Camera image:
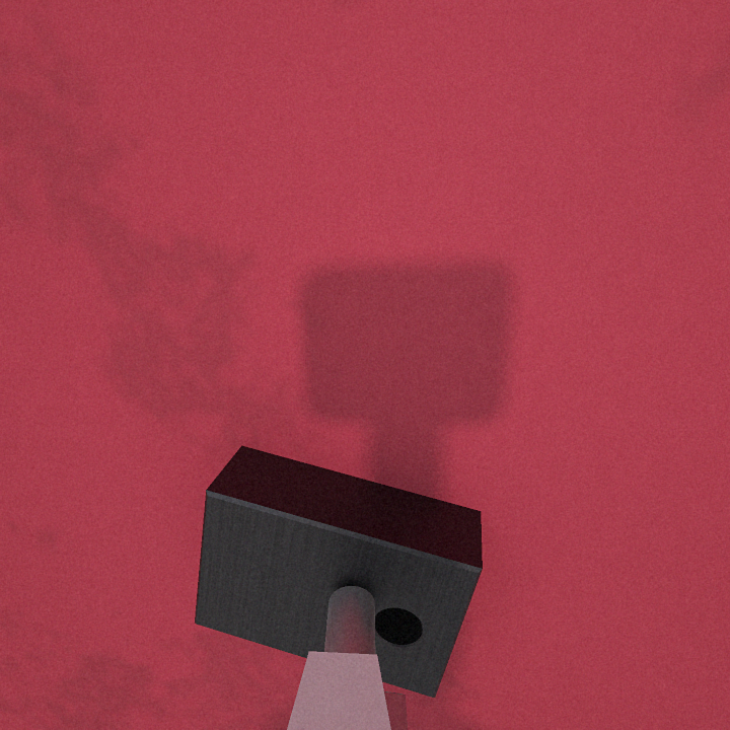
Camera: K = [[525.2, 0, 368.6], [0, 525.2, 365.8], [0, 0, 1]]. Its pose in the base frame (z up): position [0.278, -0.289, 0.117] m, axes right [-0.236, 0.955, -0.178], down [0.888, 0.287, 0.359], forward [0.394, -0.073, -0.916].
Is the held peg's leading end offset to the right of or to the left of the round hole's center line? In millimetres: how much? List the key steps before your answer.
Tip at [351, 603], round hole at [398, 627]
Gap along the axis ≈ 1.0 mm
Pushed straight in, it lands at [352, 599]
Its miss has a component of 50.1 px to the left
Scale that way ≈ 4.91 px/mm
Offset = 50.1 / 4.91 = 10.2 mm
Answer: left, 10.2 mm
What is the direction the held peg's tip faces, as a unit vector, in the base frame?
[0.03, -0.18, -0.98]
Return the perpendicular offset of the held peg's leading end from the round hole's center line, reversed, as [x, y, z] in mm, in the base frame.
[3.3, 10.5, 0.0]
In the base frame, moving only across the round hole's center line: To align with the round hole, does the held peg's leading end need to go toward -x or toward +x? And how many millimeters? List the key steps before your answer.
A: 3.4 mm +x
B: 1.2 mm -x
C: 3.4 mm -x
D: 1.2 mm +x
Move to the right ≈ 10.2 mm, along [-0.09, 1.00, 0.00]
Move further from the camera ≈ 4.3 mm, along [1.00, 0.09, 0.00]
x: 10.2 × -0.09 + 4.3 × 1.0 = 3.4 mm
Answer: A
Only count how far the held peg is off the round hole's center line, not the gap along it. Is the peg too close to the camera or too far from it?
Too close
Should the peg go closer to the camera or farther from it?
Farther
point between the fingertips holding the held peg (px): [338, 717]
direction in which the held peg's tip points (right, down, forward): [0.00, -0.38, 0.93]
